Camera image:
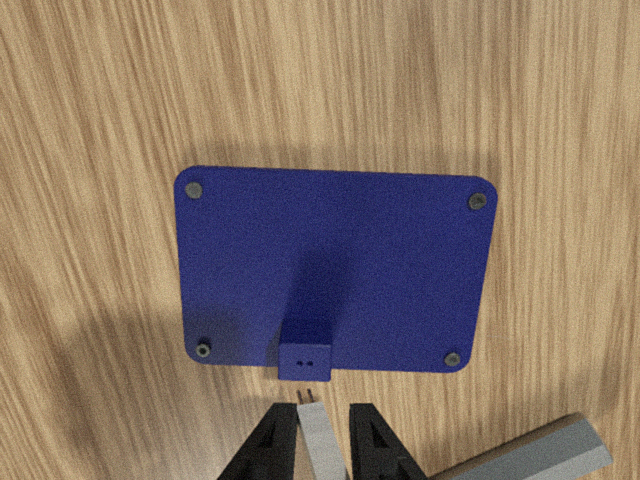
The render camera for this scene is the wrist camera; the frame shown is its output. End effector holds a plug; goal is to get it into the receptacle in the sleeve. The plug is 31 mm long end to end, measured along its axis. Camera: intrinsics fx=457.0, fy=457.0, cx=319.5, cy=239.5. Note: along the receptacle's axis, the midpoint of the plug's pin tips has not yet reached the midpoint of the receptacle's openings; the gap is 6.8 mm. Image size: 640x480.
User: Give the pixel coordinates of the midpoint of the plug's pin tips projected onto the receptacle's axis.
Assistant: (303, 380)
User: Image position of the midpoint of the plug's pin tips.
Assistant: (303, 391)
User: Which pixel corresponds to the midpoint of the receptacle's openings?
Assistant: (304, 363)
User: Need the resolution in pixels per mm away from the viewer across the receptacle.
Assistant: 3.4
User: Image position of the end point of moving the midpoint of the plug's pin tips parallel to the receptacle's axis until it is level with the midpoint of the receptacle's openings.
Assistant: (304, 373)
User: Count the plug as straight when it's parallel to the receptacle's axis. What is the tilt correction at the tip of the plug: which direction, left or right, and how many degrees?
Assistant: Right, 14.8°
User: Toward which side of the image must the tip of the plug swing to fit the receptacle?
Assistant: Right
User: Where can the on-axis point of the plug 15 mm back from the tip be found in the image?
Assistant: (318, 438)
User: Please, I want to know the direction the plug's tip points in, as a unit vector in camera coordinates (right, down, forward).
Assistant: [-0.24, -0.37, 0.90]
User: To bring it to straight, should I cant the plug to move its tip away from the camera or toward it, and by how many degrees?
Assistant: Tip away from the camera, 1.8°
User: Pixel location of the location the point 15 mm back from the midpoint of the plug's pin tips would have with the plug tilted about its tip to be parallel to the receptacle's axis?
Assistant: (300, 437)
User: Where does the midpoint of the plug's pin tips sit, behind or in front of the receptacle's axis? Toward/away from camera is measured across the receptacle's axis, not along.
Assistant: Behind
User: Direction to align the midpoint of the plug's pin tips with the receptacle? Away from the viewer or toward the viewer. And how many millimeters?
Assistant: 2.9 mm toward
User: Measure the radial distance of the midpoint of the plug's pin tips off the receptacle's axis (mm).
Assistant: 2.9
